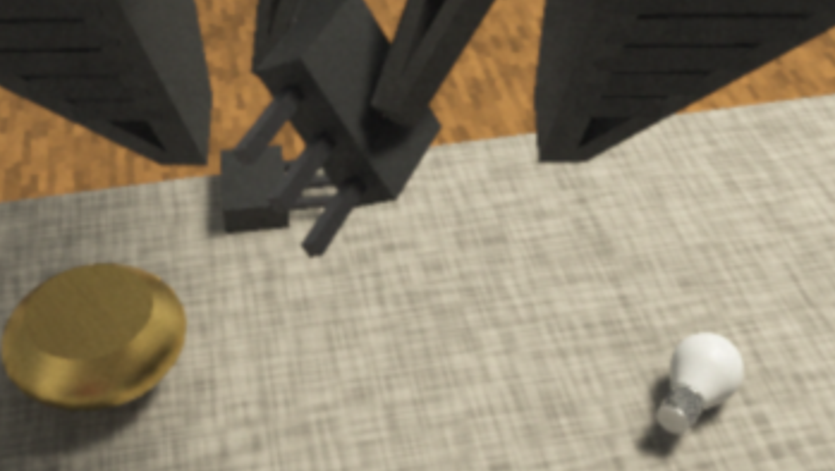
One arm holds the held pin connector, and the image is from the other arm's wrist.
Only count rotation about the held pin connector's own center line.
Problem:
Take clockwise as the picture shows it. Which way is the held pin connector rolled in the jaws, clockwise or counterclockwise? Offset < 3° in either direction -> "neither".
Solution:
Counterclockwise
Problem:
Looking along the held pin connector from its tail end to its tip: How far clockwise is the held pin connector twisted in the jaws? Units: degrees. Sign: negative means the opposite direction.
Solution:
30
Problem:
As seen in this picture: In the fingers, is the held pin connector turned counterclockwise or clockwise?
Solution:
Counterclockwise
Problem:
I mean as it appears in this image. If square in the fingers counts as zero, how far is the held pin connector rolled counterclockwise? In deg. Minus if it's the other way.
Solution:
30
